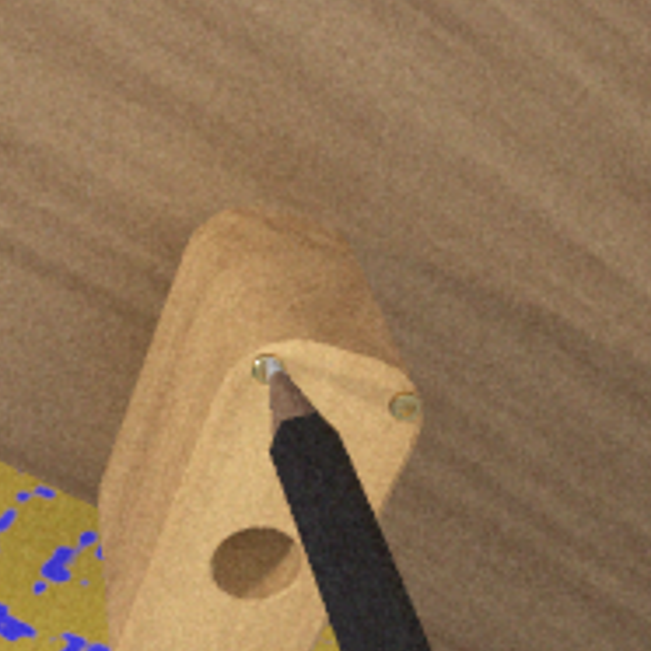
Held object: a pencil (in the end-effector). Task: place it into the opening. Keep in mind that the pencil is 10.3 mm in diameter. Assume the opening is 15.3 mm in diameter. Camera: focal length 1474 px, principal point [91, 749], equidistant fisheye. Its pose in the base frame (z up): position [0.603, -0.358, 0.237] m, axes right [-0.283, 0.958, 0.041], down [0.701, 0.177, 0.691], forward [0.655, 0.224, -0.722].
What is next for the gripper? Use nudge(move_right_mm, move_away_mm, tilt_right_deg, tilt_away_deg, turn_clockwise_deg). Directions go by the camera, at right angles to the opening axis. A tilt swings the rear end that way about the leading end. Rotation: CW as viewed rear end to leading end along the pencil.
nudge(-10.0, 38.8, -3, -4, 0)
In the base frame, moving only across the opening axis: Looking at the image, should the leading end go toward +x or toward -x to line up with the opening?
+x
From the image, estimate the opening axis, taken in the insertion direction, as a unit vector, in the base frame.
[0.00, 0.00, -1.00]
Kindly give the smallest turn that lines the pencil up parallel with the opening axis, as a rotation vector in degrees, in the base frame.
[5, -1, 0]
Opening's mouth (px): [256, 566]
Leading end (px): [270, 360]
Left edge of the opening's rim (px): [212, 576]
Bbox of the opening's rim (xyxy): [211, 529, 302, 601]
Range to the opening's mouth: 24.7 cm
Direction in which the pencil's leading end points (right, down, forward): [-0.12, -0.72, 0.69]
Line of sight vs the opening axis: 38°
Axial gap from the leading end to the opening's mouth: 1.7 mm
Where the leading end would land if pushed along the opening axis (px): [269, 355]
